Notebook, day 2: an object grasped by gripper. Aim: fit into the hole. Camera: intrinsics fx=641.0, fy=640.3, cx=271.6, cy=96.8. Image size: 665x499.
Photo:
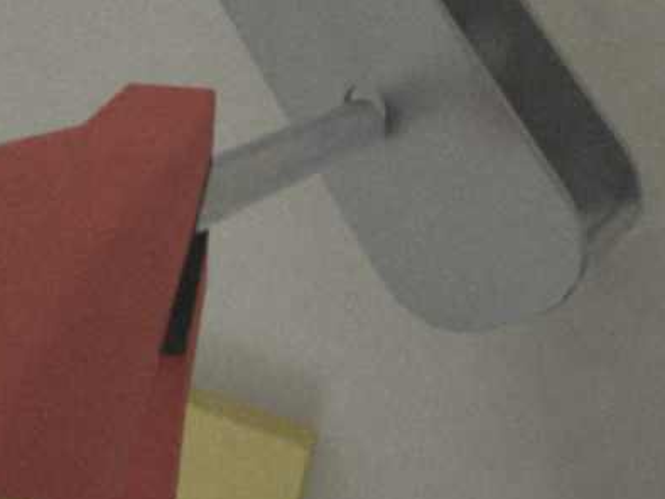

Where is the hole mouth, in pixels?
[363, 109]
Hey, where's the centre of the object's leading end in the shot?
[363, 123]
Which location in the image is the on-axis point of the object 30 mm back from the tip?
[255, 170]
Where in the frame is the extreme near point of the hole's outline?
[382, 100]
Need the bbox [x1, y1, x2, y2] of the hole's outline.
[343, 84, 385, 133]
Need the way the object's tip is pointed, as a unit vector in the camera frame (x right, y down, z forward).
[0.65, -0.21, 0.73]
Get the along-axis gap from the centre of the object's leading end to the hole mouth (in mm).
2.3 mm
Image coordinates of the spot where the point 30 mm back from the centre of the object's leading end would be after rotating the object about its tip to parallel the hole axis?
[246, 175]
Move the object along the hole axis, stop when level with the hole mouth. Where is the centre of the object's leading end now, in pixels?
[370, 119]
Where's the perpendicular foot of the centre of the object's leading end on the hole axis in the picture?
[356, 112]
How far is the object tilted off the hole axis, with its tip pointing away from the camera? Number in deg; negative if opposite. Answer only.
5
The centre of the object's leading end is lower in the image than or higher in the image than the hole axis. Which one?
lower
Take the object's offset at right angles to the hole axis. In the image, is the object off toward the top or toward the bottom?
Bottom
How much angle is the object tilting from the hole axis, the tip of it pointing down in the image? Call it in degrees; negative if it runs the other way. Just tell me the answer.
0
